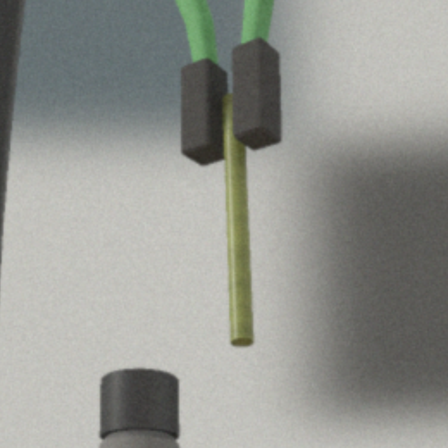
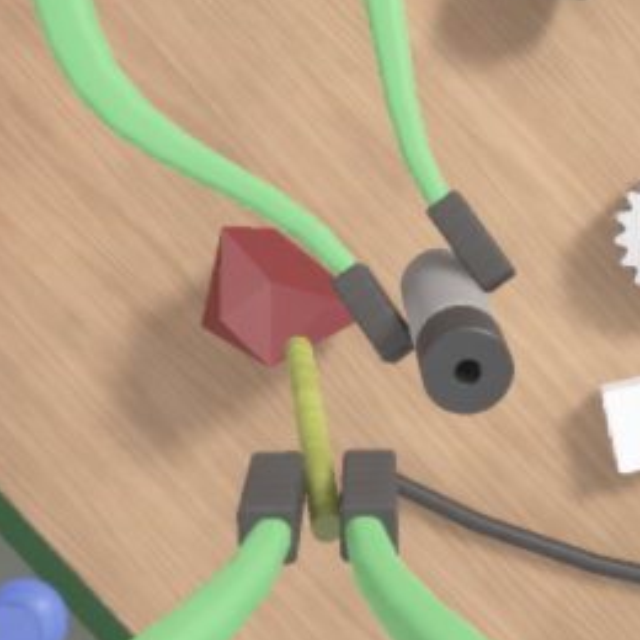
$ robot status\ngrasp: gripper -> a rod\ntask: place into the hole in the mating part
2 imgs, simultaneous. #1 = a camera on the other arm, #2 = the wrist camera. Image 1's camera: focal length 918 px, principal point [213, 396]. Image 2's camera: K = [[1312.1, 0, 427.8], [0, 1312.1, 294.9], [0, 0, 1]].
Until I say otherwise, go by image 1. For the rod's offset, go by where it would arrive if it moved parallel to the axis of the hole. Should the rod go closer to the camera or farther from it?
Farther
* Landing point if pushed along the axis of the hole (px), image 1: [242, 344]
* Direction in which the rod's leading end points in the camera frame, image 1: [0.02, 0.93, -0.37]
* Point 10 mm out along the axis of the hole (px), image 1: [140, 329]
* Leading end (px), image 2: [298, 348]

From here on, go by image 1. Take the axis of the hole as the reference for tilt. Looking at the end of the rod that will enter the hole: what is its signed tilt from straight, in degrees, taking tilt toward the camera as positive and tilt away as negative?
6°

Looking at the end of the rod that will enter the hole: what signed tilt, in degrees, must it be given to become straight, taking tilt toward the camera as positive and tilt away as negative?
-6°
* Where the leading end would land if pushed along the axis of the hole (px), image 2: [298, 347]
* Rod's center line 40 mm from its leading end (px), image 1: [235, 146]
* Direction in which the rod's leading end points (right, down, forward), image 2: [-0.16, -0.39, 0.91]
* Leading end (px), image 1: [242, 342]
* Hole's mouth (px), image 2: [468, 372]
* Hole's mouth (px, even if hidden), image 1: [140, 379]
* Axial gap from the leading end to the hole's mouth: 0.4 mm
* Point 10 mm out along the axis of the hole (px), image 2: [476, 397]
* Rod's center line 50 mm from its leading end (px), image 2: [327, 525]
